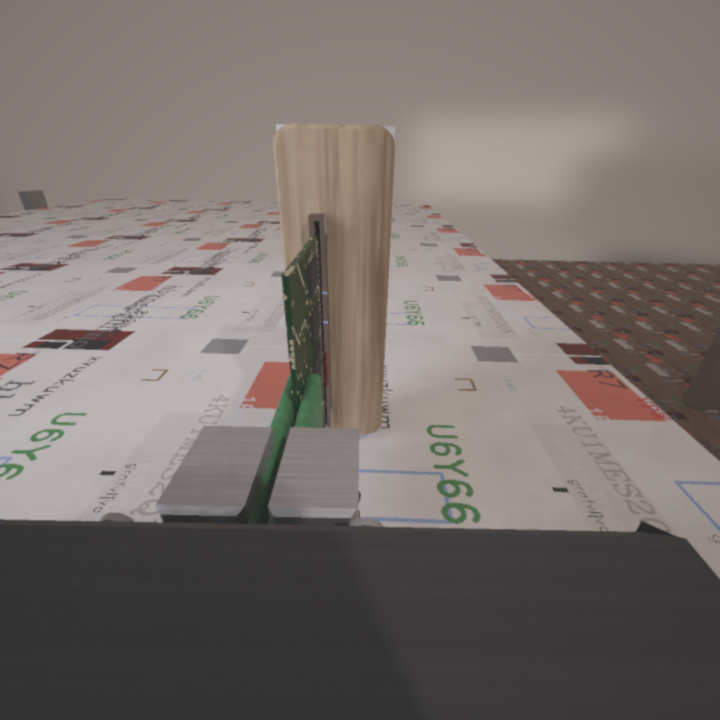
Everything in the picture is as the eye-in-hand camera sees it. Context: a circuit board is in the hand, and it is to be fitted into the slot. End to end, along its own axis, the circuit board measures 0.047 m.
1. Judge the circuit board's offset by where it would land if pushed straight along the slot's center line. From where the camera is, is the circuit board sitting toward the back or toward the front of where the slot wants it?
back

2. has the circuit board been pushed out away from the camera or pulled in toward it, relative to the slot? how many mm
pushed out away from the camera, 3 mm

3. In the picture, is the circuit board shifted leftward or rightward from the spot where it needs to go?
It's shifted rightward.
